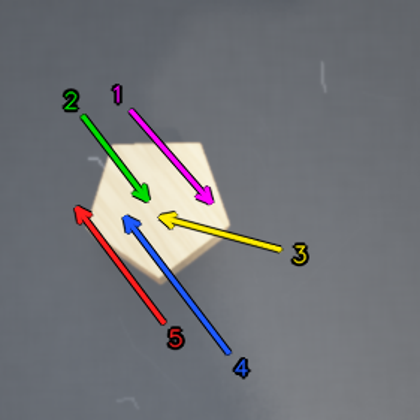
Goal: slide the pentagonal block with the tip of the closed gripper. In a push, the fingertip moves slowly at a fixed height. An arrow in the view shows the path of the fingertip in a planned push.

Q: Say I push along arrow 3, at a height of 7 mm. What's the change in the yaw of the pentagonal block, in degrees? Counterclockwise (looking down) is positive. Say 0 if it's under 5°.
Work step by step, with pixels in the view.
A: The push goes from (279, 249) to (161, 217).
In the view, it goes mostly left.
The center of mass is at (158, 211). Projected to the push's height, it's at (159, 215).
The push's line passes through the center of mass.
Pushing left, through the center of mass, slides it with almost no turn.
Answer: 0
